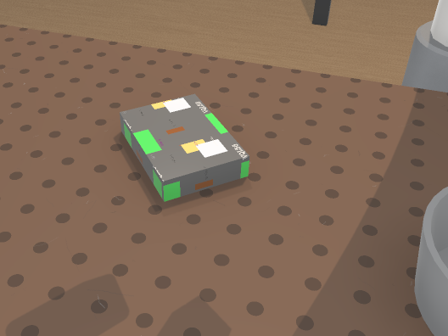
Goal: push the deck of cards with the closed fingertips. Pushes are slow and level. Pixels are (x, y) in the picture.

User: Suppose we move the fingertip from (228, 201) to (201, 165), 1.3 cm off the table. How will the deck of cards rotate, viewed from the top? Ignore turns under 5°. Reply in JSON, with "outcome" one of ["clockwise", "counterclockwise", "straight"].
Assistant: {"outcome": "straight"}
